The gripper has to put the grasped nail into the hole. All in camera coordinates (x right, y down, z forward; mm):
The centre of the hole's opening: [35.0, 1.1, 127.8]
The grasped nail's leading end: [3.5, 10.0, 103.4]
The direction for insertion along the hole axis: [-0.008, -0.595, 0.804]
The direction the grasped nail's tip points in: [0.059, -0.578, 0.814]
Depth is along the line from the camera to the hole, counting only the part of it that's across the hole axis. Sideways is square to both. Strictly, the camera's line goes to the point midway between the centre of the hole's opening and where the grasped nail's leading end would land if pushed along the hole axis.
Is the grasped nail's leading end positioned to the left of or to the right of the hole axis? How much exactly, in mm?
Left, 28.7 mm
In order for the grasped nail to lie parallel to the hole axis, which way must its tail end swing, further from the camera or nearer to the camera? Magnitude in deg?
Further, 2 deg
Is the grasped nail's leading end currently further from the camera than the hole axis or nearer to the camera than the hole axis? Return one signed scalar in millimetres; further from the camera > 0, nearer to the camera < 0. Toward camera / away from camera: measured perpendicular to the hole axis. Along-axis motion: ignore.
-15.5
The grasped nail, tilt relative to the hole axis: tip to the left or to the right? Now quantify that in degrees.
Right, 3 deg
